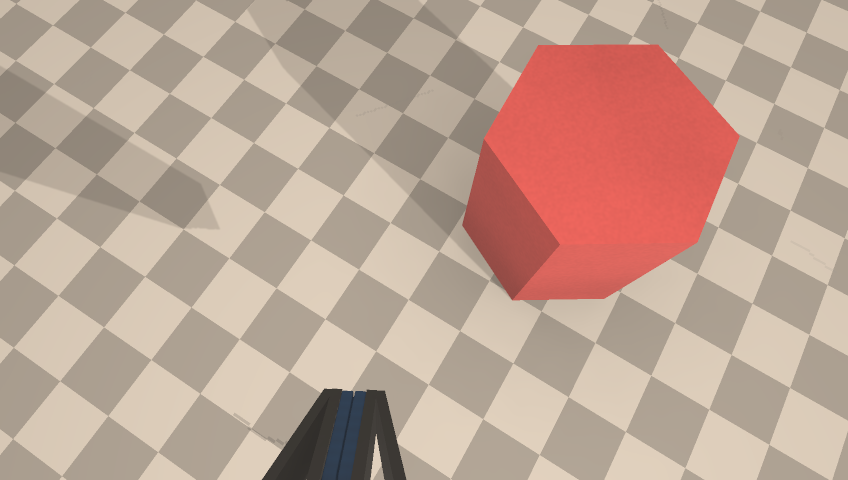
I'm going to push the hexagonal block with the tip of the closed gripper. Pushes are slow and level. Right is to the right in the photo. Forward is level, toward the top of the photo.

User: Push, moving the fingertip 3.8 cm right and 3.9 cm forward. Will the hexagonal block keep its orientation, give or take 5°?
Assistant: Yes.
